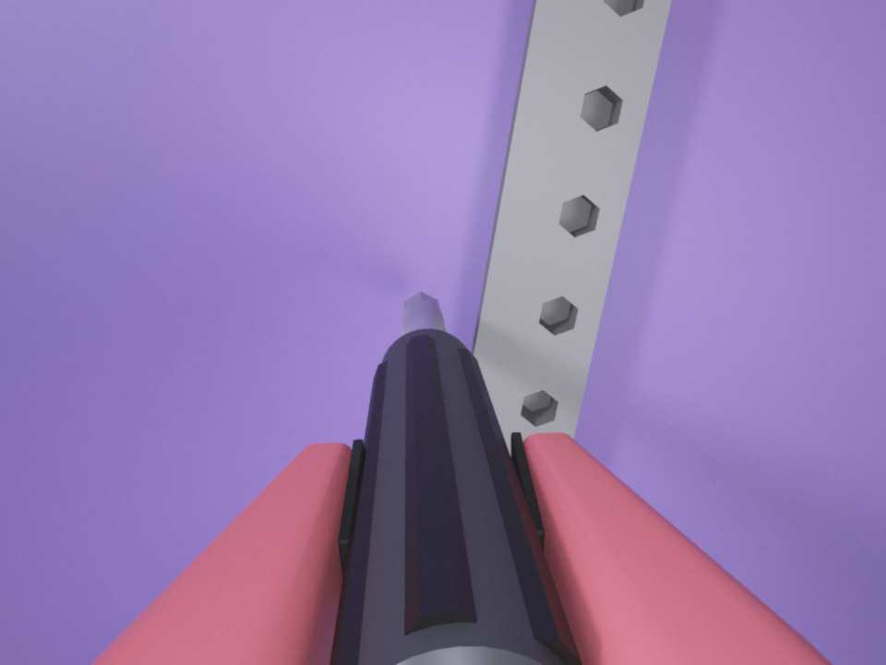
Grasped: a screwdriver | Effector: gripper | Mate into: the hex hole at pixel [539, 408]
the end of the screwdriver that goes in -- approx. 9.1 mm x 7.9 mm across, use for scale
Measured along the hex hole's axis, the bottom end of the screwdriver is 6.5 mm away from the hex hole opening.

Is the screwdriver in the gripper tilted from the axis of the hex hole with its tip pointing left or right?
left
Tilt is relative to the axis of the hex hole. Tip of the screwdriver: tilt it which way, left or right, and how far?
5° to the right
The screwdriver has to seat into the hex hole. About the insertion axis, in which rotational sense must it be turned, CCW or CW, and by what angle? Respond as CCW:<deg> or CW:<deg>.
CW:11
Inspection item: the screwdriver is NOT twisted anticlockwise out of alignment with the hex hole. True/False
False
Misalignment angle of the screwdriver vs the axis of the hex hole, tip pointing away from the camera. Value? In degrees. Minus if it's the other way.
-1
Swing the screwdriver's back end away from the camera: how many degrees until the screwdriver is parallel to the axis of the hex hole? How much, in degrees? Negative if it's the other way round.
-1
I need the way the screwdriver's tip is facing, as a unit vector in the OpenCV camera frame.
[-0.05, -0.25, 0.97]
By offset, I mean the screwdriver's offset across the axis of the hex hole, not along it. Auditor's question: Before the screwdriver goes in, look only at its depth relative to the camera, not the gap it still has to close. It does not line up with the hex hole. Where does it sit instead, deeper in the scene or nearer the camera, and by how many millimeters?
Nearer the camera, 29.0 mm
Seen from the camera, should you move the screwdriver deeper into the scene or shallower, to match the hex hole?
Deeper
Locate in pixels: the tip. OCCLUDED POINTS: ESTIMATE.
(421, 309)
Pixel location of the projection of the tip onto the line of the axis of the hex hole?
(542, 418)
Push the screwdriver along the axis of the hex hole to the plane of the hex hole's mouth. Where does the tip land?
(423, 304)
